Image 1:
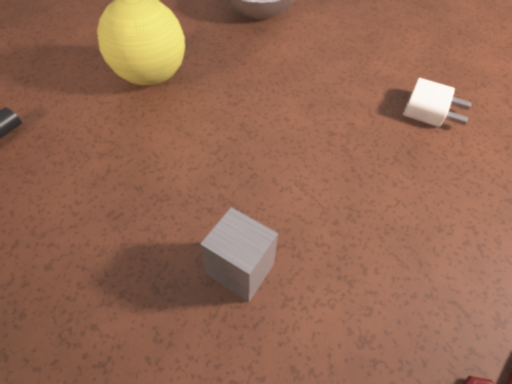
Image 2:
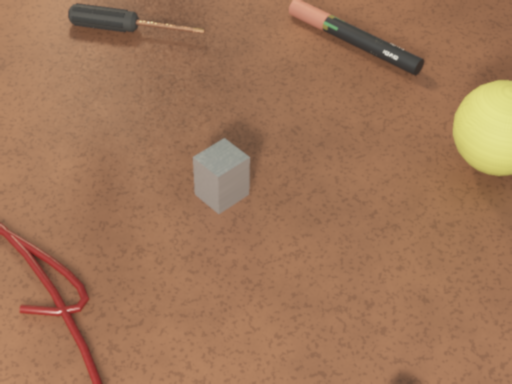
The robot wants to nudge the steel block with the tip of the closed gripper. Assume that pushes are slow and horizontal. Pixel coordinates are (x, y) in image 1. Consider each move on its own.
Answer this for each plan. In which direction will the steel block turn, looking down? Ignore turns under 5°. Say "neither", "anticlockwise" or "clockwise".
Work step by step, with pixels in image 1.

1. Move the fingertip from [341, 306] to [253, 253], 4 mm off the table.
Center of mass: [240, 255]
Looking along the push, its line passes 12 mm right of the center of mass.
Pushing on the right turns it counterclockwise.
Answer: anticlockwise

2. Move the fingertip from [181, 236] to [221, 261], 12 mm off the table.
Center of mass: [240, 255]
Looking along the push, its line passes 6 mm right of the center of mass.
Pushing on the right turns it counterclockwise.
Answer: anticlockwise

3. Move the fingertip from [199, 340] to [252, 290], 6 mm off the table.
Center of mass: [240, 255]
Looking along the push, its line passes 16 mm right of the center of mass.
Pushing on the right turns it counterclockwise.
Answer: anticlockwise

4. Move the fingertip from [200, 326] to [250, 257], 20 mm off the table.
Center of mass: [240, 255]
Looking along the push, its line passes 6 mm right of the center of mass.
Pushing on the right turns it counterclockwise.
Answer: anticlockwise

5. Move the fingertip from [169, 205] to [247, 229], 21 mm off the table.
Center of mass: [240, 255]
Looking along the push, its line passes 16 mm left of the center of mass.
Pushing on the left turns it clockwise.
Answer: clockwise

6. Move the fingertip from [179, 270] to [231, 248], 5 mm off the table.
Center of mass: [240, 255]
Looking along the push, its line passes 13 mm left of the center of mass.
Pushing on the left turns it clockwise.
Answer: clockwise
